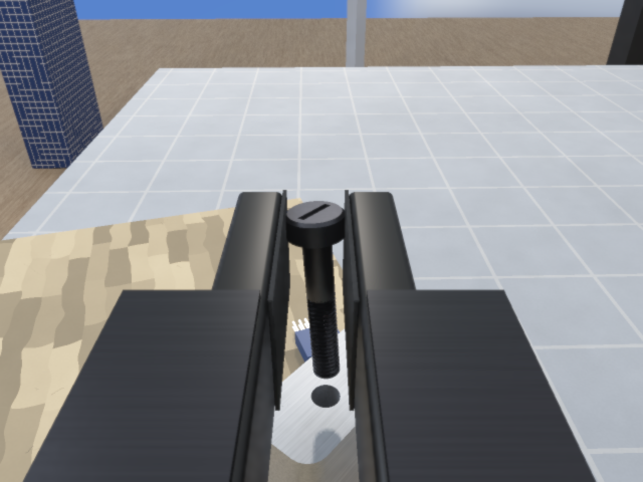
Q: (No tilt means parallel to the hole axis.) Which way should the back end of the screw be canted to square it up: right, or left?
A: It should be canted right.
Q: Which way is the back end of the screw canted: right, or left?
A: It's canted left.
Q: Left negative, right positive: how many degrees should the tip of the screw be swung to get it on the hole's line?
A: -4°
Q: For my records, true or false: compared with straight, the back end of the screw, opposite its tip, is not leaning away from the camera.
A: False
